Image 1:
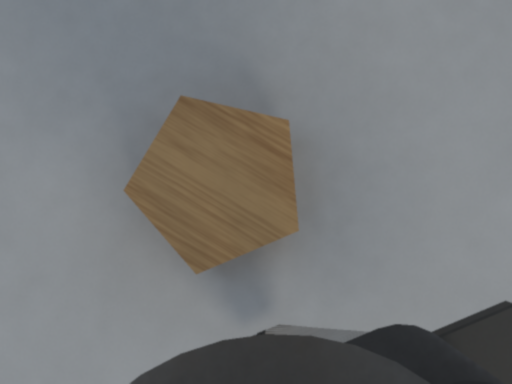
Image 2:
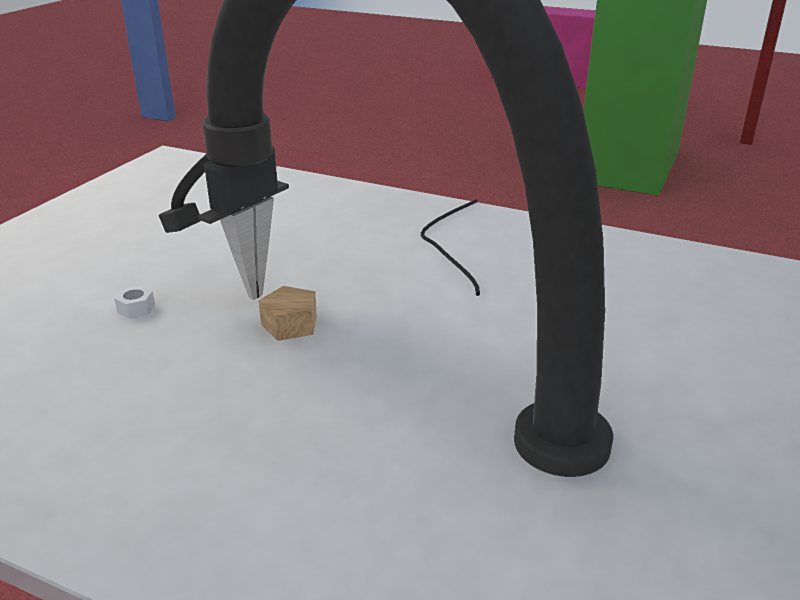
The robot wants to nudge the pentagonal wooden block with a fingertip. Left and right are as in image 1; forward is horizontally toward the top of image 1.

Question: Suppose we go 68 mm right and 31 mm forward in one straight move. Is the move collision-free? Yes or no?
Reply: Yes
